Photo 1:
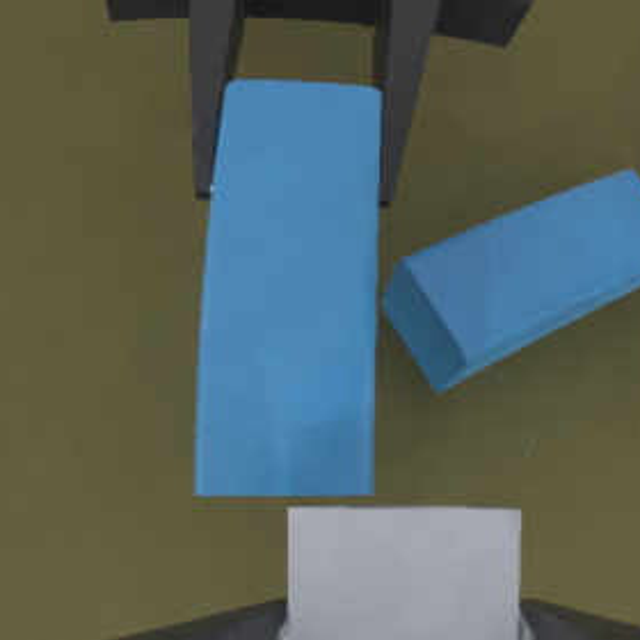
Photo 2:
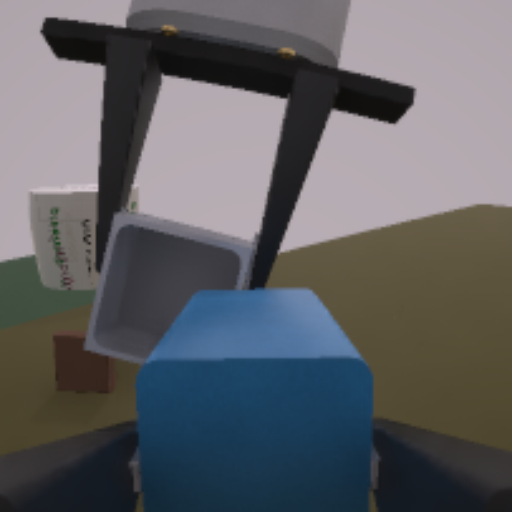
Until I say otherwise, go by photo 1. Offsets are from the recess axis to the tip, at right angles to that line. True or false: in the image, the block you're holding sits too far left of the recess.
True

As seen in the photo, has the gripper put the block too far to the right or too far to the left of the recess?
It has put it too far to the left.

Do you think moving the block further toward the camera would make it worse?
No

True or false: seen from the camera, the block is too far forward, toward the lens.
False
